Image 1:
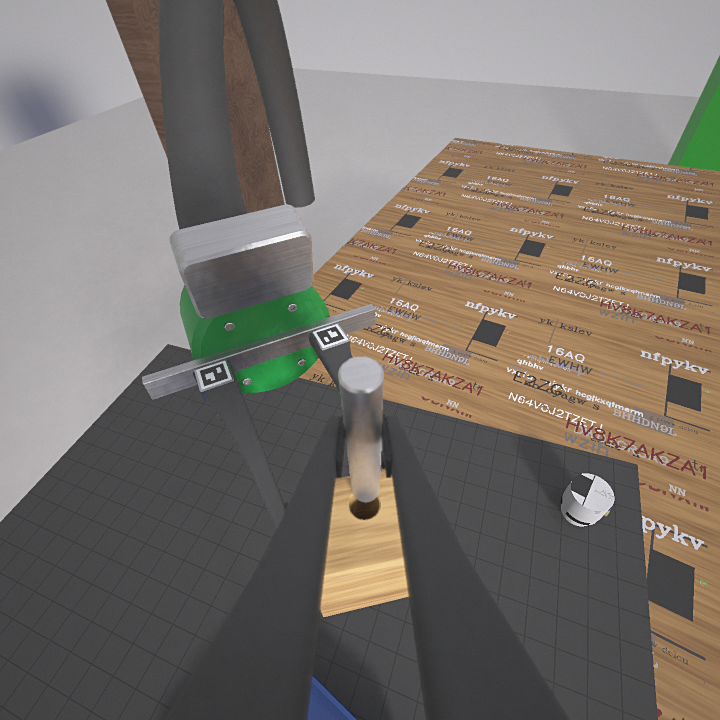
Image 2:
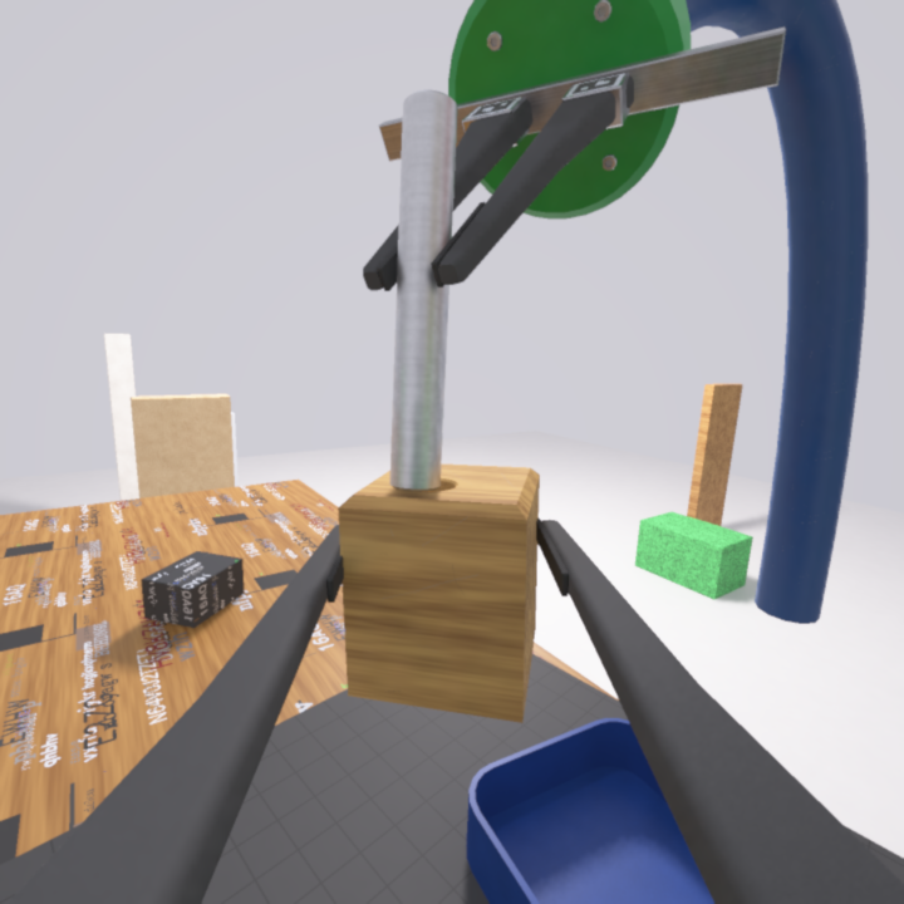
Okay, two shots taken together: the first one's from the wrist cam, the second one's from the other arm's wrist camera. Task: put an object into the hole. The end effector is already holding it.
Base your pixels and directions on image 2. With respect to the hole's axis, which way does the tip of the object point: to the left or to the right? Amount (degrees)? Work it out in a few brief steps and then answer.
Tip at [415, 487]
50 mm back along its center line: [425, 233]
If it were straight, that would be at [409, 227]
The difference has a component of 16.0 px to the right
At about 5.27 px/mm, that's 16.0 / 5.27 = 3.0 mm
Its tail end leans asin(3.0 / 50) = 3° that way, so its tip points to the left
=> 3° left
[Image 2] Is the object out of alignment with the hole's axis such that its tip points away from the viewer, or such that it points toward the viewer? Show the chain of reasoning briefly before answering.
Tip at [415, 487]
50 mm back along its center line: [425, 233]
If it were straight, that would be at [409, 227]
The difference has a component of 5.3 px away from the viewer
At about 1.2 px/mm, that's 5.3 / 1.2 = 4.4 mm
Its tail end leans asin(4.4 / 50) = 5° that way, so its tip points toward the viewer
=> toward
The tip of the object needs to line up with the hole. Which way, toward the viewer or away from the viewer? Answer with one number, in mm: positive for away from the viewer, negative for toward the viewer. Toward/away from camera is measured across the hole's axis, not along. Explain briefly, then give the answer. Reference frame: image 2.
Image 2: tip at [415, 487], hole at [430, 484]
Image 1: tip at [365, 488], hole at [364, 504]
Let g be the gap along the axis, d the offset away from image 2's camera, and s the offset to the right in image 2
s ≈ -3.2 mm
In image 2 it looks -0.6 mm out along the axis: 0.97 g + 0.25 d = -0.6
In image 1 it looks 5.3 mm out along the axis: 0.4 g - 0.81 d - 0.43 s = 5.3
Solving: g = 0.6 mm, d = -4.6 mm
=> 4.6
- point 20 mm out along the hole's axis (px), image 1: [363, 477]
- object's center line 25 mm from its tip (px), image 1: [364, 461]
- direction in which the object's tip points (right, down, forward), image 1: [0.03, 0.60, 0.80]
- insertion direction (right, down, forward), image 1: [0.02, 0.68, 0.73]
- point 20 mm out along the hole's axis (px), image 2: [428, 390]
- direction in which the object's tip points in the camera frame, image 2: [-0.05, 0.99, 0.10]
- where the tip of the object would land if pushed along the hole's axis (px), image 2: [415, 490]
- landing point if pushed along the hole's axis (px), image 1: [365, 489]
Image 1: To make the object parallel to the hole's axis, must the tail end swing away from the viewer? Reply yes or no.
yes
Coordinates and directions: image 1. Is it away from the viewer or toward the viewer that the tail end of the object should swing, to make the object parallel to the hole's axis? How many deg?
6° away
